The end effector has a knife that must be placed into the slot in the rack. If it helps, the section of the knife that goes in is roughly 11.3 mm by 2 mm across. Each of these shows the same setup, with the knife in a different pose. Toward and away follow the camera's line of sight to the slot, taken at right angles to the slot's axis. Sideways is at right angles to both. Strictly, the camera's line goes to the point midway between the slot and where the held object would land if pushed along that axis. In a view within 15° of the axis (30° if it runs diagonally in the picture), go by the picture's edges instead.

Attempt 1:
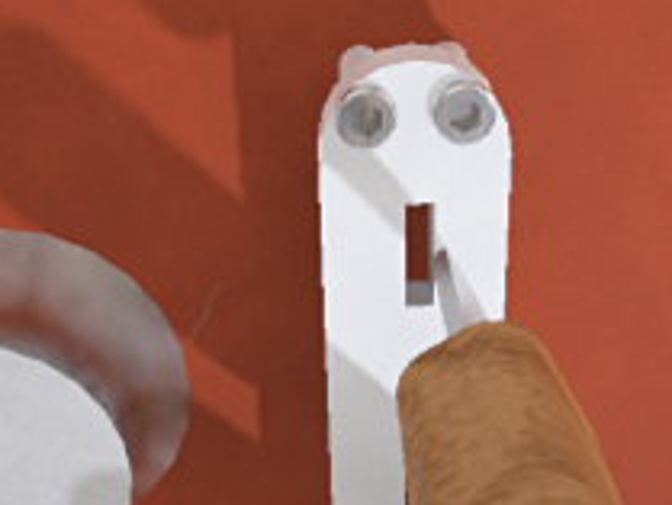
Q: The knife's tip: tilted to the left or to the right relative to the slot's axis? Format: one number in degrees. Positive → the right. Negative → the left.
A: -0.3
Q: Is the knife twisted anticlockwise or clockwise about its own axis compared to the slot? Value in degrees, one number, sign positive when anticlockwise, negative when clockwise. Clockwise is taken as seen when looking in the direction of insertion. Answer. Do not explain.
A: 29.9

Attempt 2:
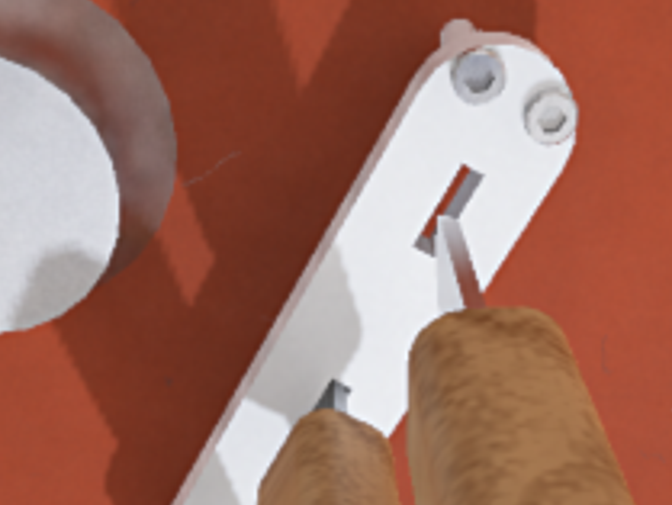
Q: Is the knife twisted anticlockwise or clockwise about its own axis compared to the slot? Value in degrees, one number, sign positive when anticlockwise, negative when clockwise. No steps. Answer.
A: 30.6

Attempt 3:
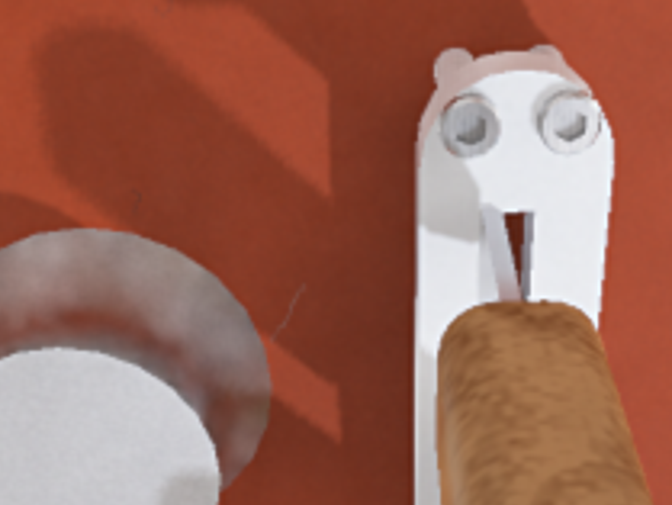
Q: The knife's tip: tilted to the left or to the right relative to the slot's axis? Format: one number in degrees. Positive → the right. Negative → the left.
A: 1.3
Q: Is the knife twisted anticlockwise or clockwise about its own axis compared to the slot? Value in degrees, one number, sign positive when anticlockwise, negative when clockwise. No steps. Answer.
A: 0.0

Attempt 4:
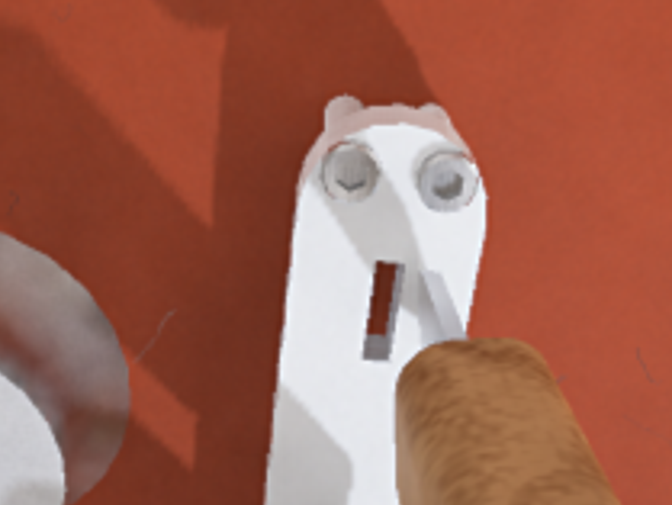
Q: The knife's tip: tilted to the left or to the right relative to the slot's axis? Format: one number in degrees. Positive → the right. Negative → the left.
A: -2.7
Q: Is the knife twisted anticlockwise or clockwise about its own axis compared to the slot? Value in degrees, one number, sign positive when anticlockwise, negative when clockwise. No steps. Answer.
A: 8.7

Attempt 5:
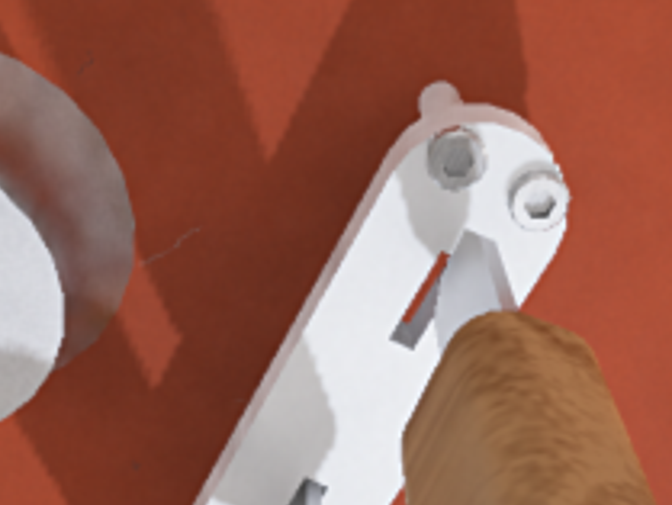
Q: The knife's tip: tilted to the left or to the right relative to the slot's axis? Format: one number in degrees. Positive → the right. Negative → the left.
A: 0.0
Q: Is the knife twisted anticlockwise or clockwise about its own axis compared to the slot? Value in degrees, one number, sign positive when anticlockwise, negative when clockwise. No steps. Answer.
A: 5.0

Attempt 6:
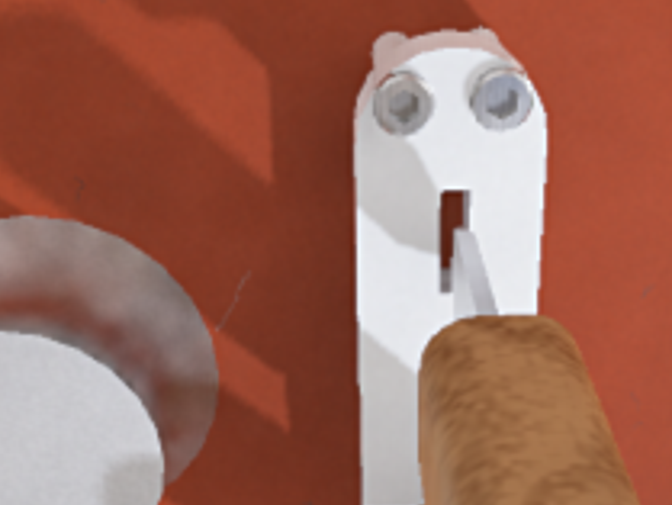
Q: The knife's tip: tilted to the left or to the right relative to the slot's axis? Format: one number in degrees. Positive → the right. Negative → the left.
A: 0.0
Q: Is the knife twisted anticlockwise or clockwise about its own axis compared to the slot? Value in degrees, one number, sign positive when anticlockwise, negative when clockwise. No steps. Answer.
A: 0.0

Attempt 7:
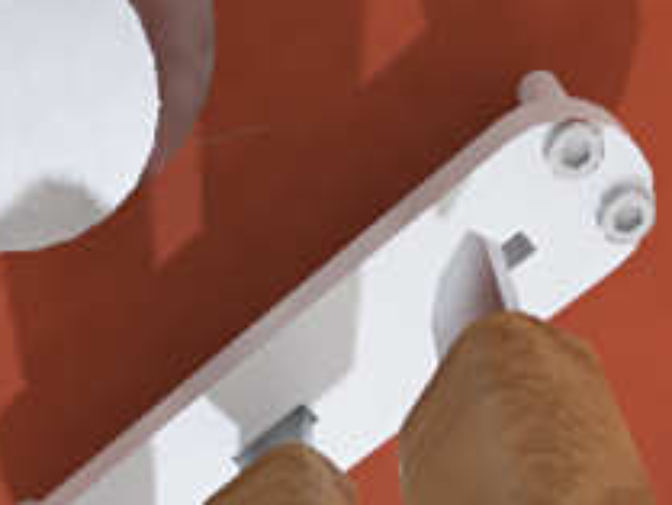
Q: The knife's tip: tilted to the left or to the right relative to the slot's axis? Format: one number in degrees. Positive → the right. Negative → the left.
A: 1.3
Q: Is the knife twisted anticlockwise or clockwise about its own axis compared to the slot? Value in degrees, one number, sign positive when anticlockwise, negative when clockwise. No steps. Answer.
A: 20.9

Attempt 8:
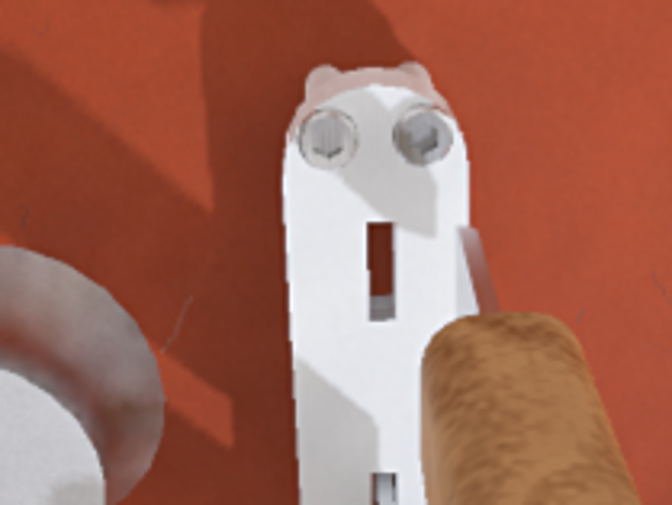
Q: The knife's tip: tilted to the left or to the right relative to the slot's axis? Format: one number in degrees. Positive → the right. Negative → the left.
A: 0.2
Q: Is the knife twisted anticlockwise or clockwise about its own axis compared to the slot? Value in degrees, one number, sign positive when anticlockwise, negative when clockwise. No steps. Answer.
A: 0.0
